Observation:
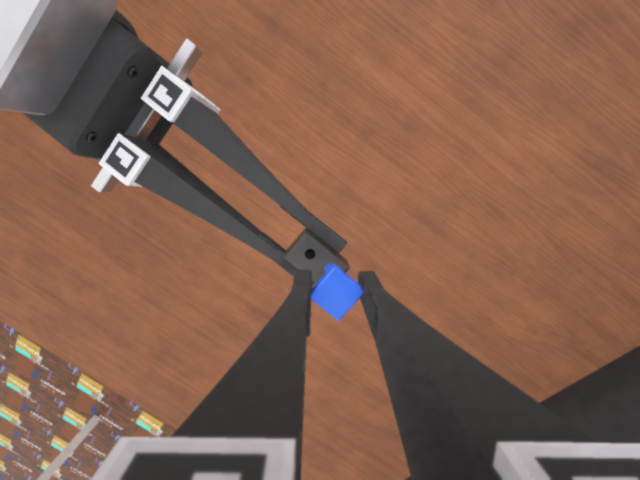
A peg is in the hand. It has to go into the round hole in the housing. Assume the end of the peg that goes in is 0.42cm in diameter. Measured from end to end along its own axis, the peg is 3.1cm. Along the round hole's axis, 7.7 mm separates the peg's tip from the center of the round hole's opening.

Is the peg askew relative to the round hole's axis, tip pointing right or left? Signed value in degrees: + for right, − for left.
-1
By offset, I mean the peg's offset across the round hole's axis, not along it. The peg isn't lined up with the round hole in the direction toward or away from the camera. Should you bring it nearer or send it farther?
Nearer
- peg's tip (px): (329, 268)
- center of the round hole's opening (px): (310, 254)
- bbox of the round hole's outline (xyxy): [304, 248, 315, 259]
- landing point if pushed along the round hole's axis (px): (328, 263)
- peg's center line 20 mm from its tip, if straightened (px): (332, 283)
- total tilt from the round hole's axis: 1°
